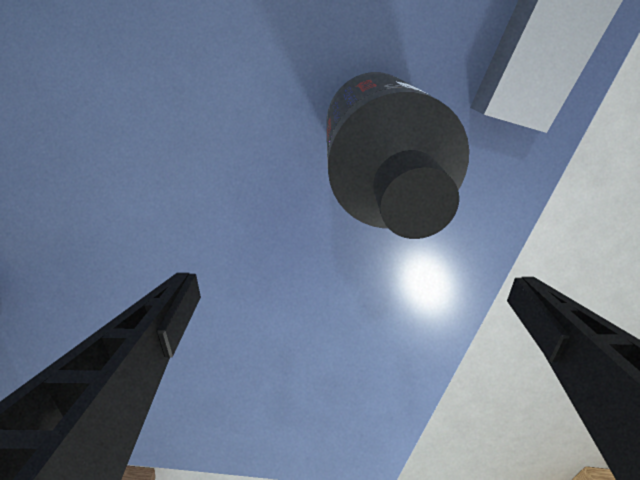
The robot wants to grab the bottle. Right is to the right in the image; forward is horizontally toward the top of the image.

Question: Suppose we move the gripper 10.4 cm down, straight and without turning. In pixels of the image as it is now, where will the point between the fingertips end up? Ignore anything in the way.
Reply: [340, 171]

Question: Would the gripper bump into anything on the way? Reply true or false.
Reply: true

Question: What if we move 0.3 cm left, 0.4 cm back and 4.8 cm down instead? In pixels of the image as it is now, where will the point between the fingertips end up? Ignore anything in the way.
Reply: [337, 224]

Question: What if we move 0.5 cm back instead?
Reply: [353, 299]
